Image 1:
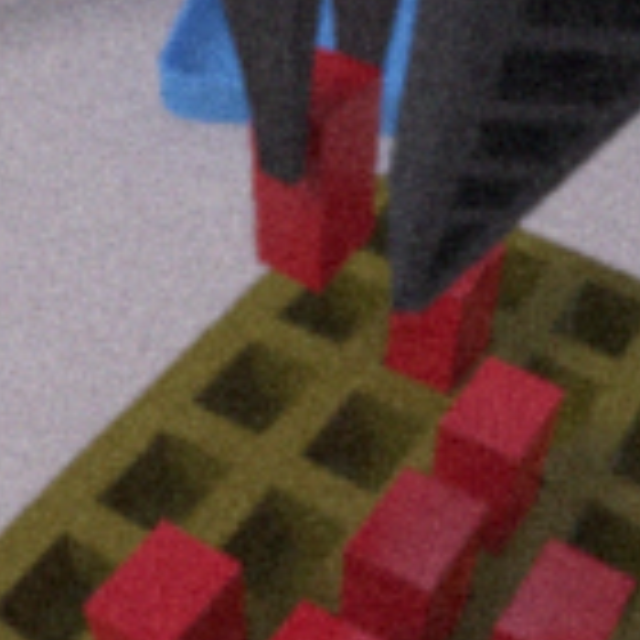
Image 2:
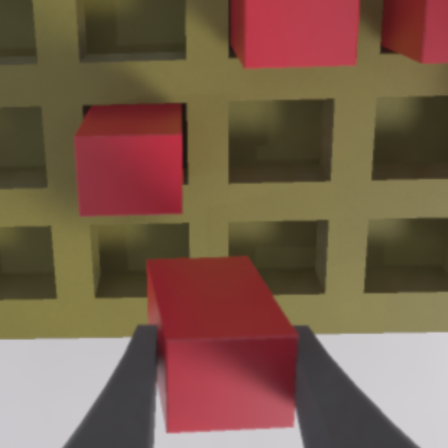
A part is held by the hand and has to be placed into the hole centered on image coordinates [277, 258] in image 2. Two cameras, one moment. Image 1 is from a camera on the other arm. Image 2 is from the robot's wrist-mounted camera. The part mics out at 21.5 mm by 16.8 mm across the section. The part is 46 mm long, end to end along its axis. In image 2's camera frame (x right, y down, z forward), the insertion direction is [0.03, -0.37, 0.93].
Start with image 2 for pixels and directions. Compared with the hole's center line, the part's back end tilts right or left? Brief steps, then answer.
Leading end at [197, 294]
30 mm back along its center line: [217, 348]
If it were straight, that would be at [200, 358]
The difference has a component of 18.8 px right
At about 5.5 px/mm, that's 18.8 / 5.5 = 3.4 mm
Its back end leans asin(3.4 / 30) = 7° that way, so its leading end points left
=> Right
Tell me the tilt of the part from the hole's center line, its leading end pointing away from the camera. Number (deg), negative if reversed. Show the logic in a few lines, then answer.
Leading end at [197, 294]
30 mm back along its center line: [217, 348]
If it were straight, that would be at [200, 358]
The difference has a component of 6.2 px closer to the camera
At about 4.94 px/mm, that's 6.2 / 4.94 = 1.3 mm
Its back end leans asin(1.3 / 30) = 2° that way, so its leading end points farther from the camera
=> 2
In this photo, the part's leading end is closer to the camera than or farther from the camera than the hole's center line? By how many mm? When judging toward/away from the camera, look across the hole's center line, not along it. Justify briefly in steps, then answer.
Image 2: leading end at [197, 294], hole at [277, 258]
Image 1: leading end at [315, 248], hole at [255, 386]
Let g be the gap along the axis, d the offset away from image 2's camera, and s the offset to the right in image 2
s ≈ -19.7 mm
In image 2 it looks 2.1 mm out along the axis: 0.36 g + 0.92 d + 0.12 s = 2.1
In image 1 it looks 30.0 mm out along the axis: 0.69 g + 0.32 d - 0.65 s = 30.0
Solving: g = 27.7 mm, d = -6.0 mm
=> 6.0 mm closer
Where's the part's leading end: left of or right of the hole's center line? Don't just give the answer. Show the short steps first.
Leading end at [197, 294], hole at [277, 258]
Gap along the axis ≈ 27.7 mm
Pushed straight in, it lands at [194, 251]
Its miss has a component of 79.9 px left
Scale that way ≈ 4.06 px/mm
Offset = 79.9 / 4.06 = 19.7 mm
=> Left
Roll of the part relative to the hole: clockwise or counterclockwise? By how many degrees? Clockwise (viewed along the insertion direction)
1° clockwise
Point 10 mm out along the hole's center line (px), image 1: [254, 355]
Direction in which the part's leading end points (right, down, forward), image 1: [0.02, 0.54, 0.84]
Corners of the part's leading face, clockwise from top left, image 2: [146, 258], [247, 255], [245, 328], [147, 332]
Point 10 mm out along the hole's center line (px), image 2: [282, 273]
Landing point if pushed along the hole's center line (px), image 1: [313, 338]
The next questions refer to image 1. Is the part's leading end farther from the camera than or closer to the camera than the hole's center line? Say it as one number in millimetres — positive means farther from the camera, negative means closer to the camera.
15.6
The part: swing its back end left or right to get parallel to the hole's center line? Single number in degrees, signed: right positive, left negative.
0
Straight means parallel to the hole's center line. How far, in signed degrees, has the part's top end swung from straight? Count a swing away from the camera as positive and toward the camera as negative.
-7°
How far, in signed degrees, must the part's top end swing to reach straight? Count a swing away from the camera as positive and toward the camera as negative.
+7°
